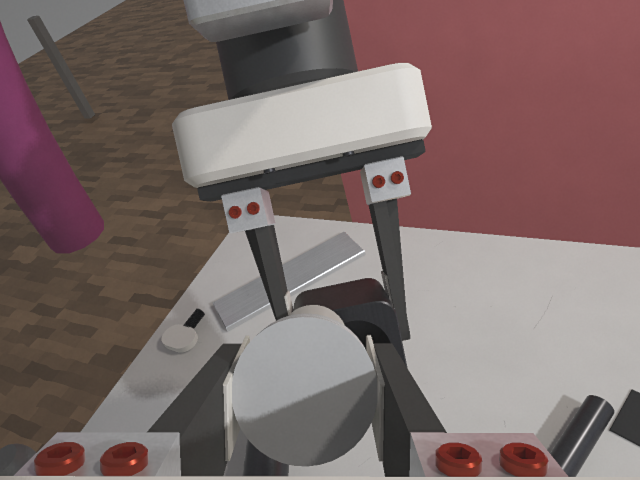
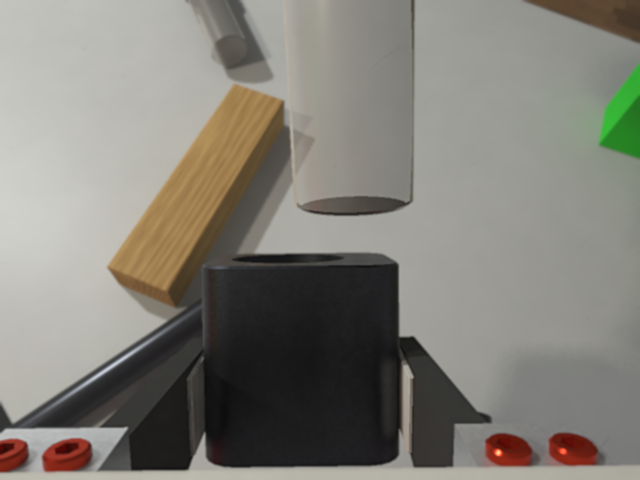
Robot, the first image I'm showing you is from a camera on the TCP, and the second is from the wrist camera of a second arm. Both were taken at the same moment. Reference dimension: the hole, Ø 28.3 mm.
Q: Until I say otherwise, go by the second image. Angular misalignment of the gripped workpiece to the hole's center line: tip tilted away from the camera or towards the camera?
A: away
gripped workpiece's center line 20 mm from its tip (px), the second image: (351, 112)
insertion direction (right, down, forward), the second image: [0.01, 1.00, 0.05]
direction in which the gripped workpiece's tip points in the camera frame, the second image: [0.04, 0.97, 0.25]
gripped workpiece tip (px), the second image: (353, 205)
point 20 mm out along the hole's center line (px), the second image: (287, 178)
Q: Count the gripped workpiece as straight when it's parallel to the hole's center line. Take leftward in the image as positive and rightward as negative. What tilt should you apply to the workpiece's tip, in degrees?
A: 2°
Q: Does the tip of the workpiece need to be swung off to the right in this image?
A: No.
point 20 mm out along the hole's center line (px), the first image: (362, 373)
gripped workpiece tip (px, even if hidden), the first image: (313, 339)
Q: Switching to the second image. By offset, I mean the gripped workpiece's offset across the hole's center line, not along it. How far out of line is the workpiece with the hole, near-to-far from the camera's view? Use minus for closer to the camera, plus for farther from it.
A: -14.1 mm
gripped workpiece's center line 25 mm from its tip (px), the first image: (311, 349)
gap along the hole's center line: 12.9 mm
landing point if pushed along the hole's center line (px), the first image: (313, 328)
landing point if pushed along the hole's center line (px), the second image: (353, 262)
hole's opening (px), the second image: (288, 258)
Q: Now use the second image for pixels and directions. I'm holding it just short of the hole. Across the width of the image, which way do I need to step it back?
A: To the left.
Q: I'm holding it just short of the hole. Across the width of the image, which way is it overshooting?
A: To the right.
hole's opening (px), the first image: (357, 354)
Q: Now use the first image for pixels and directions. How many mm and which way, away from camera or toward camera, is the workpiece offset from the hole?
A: 12.4 mm toward the camera.
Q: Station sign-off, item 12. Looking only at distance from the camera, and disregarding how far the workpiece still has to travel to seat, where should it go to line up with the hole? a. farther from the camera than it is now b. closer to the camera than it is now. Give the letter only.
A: a
